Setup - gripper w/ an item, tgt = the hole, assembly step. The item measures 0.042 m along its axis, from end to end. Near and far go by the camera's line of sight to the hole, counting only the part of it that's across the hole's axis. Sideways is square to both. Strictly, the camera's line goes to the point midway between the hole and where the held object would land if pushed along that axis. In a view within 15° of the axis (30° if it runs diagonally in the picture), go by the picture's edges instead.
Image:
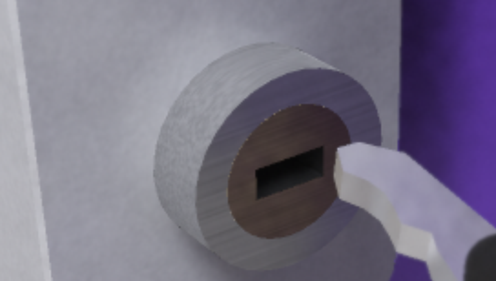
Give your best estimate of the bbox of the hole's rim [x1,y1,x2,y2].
[255, 145, 323, 200]
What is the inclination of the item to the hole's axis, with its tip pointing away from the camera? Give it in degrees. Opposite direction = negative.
-4
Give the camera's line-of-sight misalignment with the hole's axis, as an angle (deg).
42°
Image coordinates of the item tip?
(346, 158)
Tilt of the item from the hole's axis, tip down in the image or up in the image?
Up
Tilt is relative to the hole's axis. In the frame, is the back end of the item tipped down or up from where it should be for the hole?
down
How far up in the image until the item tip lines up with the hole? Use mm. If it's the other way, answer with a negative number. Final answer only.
-3.3
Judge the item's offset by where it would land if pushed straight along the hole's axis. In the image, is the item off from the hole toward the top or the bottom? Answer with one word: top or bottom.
top
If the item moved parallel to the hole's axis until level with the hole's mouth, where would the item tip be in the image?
(285, 122)
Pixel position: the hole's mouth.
(289, 172)
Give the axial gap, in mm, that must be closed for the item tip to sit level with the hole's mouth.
8.6 mm
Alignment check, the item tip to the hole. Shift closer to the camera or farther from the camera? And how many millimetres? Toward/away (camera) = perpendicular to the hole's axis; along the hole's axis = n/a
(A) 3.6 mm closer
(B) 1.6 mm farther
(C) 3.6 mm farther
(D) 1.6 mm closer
C
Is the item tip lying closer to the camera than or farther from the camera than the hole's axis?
Closer
